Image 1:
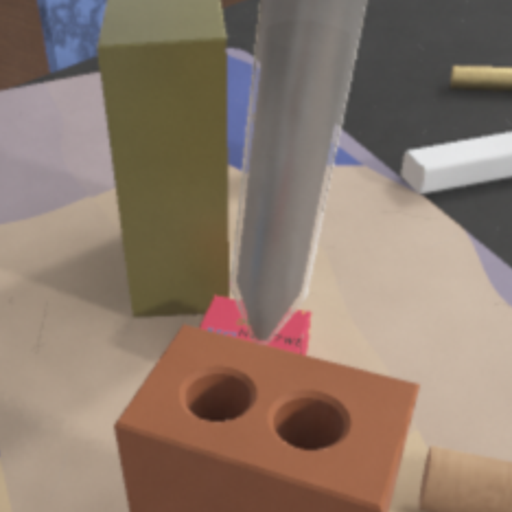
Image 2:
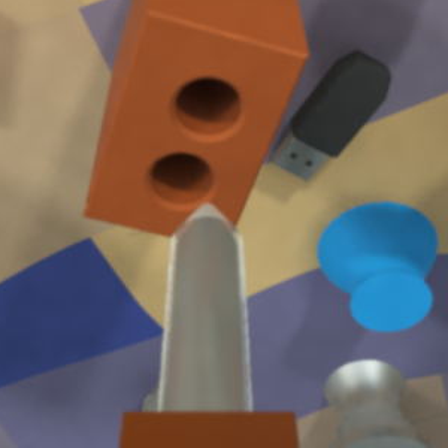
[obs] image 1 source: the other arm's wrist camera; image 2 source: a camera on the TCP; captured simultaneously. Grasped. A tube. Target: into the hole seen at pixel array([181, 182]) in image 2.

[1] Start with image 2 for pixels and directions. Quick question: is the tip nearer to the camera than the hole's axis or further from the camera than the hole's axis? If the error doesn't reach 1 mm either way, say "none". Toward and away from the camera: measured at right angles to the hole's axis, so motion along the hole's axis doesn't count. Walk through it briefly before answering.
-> Image 2: tip at (207, 210), hole at (181, 182)
Image 1: tip at (260, 339), hole at (217, 393)
Let g be the gap along the axis, d the offset away from image 2's camera, and s the offset to the right in image 2
s ≈ 5.1 mm
In image 2 it looks 4.8 mm out along the axis: 0.6 g + 0.8 d - 0.02 s = 4.8
In image 1 it looks 7.5 mm across the axis (right is positive): -0.99 d - 0.14 s = 7.5
Solving: g = 19.2 mm, d = -8.3 mm
So: Nearer

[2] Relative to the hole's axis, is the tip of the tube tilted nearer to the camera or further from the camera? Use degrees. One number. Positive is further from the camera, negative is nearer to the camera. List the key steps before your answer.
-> Tip at (207, 210)
30 mm back along its center line: (206, 323)
If it were straight, that would be at (207, 338)
The difference has a component of 13.5 px nearer to the camera
At about 4.79 px/mm, that's 13.5 / 4.79 = 2.8 mm
Its back end leans asin(2.8 / 30) = 5° that way, so its tip points further from the camera
So: +5
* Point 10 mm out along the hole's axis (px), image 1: (216, 355)
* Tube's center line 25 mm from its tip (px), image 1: (280, 209)
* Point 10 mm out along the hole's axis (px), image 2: (180, 213)
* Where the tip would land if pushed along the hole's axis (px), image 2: (207, 149)
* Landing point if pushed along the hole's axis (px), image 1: (258, 416)
